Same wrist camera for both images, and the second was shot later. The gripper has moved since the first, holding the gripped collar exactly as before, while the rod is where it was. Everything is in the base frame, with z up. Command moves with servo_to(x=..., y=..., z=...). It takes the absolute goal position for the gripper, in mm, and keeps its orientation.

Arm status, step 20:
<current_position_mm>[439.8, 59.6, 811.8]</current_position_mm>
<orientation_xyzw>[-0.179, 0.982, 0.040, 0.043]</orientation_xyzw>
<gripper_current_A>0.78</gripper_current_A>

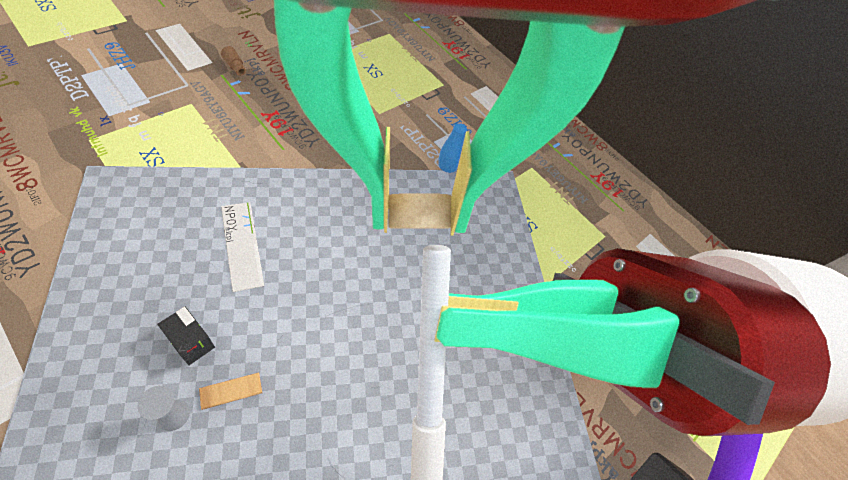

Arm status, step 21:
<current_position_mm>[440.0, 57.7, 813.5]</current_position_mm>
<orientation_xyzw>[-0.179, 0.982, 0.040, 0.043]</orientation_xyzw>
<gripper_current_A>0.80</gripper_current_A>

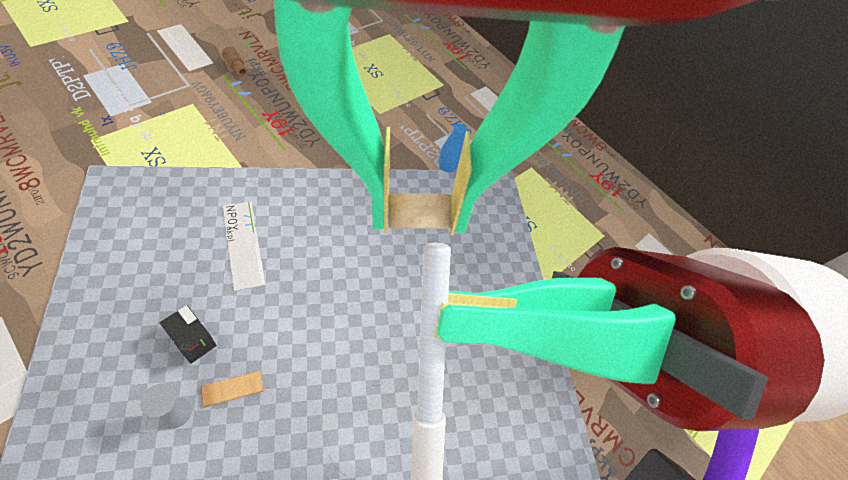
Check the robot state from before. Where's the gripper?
[440.0, 57.7, 813.5]
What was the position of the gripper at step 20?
[439.8, 59.6, 811.8]
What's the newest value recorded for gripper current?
0.80 A
